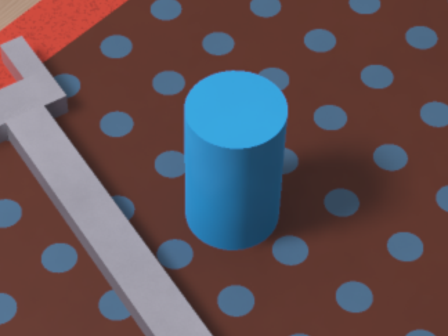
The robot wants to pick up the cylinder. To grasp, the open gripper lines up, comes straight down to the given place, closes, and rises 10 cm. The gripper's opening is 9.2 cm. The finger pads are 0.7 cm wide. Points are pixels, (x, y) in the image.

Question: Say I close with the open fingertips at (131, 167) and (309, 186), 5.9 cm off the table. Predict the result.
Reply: It slips out as the fingers close.
